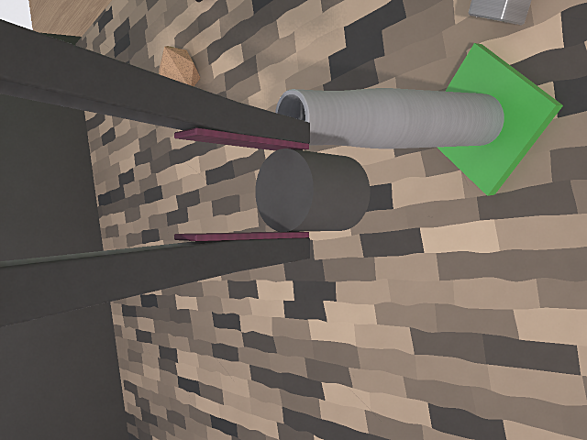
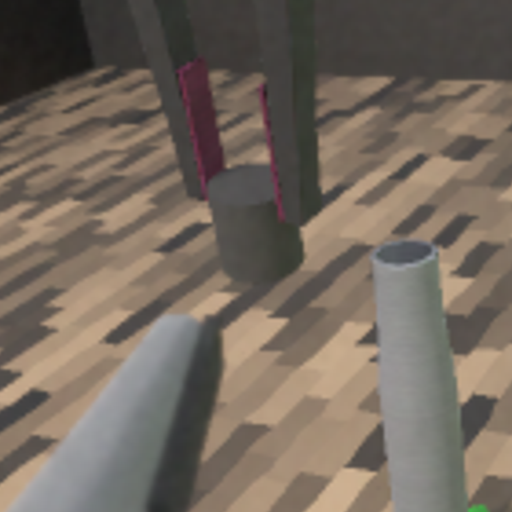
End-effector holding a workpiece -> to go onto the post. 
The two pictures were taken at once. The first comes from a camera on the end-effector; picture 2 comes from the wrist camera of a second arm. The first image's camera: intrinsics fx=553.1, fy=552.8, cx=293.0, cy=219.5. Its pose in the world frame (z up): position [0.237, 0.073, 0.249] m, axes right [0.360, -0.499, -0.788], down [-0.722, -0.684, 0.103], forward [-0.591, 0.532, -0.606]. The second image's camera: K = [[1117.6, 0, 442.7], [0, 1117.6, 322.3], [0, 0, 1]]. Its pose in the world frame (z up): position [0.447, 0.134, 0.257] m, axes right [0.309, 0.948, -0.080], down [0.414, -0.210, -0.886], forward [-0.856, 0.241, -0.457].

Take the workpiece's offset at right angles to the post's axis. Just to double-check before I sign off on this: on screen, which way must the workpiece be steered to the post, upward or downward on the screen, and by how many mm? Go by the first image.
Upward, 26.7 mm
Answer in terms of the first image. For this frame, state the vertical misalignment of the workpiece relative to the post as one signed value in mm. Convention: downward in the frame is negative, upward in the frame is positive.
-26.7 mm
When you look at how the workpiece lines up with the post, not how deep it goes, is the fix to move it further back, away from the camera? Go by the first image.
Yes
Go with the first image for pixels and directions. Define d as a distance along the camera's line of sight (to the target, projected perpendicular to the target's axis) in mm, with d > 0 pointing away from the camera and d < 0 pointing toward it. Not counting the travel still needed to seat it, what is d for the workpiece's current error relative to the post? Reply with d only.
-33.1
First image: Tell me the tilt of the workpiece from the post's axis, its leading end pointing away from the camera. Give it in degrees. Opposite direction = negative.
+7
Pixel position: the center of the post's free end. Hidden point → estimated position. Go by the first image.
(290, 117)
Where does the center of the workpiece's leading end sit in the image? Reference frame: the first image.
(340, 193)
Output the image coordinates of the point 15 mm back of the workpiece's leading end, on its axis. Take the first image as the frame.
(308, 191)
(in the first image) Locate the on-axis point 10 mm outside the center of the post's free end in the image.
(268, 117)
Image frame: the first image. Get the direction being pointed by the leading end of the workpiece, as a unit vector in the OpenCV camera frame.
[0.71, 0.00, 0.71]
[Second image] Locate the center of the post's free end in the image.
(404, 252)
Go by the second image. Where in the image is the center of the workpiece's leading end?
(263, 261)
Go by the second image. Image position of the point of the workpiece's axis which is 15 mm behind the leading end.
(255, 217)
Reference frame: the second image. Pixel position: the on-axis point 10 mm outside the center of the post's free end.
(400, 222)
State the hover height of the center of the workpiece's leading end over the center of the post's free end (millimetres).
6.5
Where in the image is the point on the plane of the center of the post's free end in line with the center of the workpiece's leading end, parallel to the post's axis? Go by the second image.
(266, 281)
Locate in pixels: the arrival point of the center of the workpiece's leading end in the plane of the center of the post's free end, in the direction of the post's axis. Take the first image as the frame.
(354, 191)
